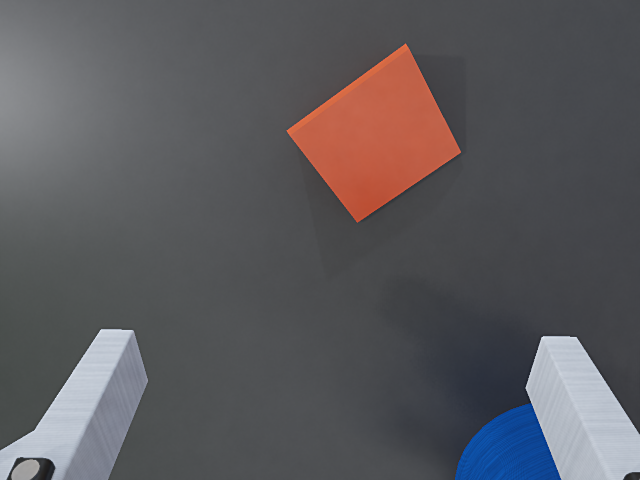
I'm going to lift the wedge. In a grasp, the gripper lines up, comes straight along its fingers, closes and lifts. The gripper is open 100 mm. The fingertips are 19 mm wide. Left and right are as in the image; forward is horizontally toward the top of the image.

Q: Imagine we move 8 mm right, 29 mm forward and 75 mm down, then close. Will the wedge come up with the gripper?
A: No.

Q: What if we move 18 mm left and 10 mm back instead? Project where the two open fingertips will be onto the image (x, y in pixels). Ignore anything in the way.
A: (78, 390) and (460, 398)

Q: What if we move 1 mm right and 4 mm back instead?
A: (146, 371) and (536, 378)
